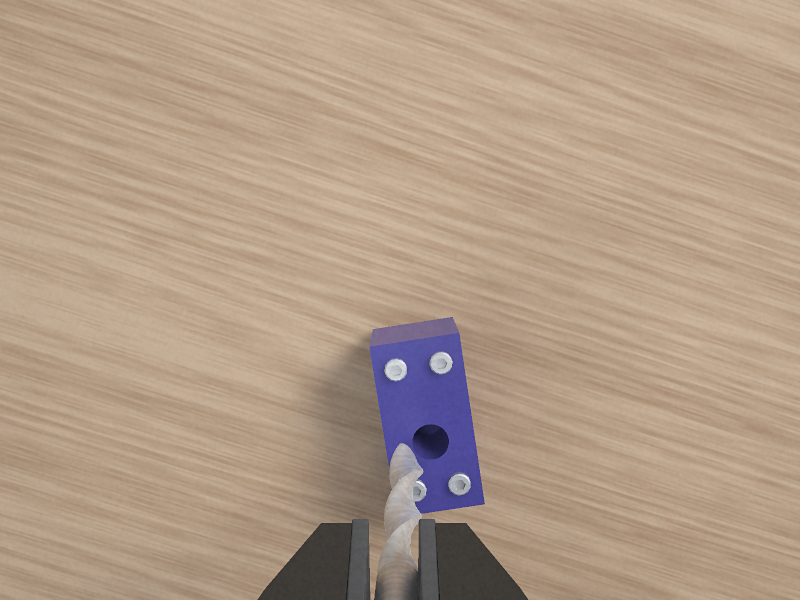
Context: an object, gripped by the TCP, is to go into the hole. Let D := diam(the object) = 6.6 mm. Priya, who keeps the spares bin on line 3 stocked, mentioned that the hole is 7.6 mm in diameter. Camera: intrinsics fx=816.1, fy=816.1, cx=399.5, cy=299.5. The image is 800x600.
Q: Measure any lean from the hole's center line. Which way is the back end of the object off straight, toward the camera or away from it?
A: Away from the camera, by 8°.
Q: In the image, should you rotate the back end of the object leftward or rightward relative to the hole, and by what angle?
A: Rightward, 3°
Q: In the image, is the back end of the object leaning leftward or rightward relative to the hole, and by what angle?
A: Leftward, 3°
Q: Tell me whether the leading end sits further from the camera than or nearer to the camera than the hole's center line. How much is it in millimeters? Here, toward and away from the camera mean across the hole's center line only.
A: 0 mm
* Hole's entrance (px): [430, 442]
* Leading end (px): [407, 457]
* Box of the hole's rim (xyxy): [412, 424, 448, 459]
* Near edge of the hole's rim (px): [429, 424]
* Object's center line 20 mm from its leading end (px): [403, 509]
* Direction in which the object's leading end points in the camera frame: [0.04, -0.27, 0.96]
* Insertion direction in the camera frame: [0.00, -0.13, 0.99]
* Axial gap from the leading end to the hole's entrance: 8 mm
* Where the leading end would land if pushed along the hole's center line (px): [407, 444]
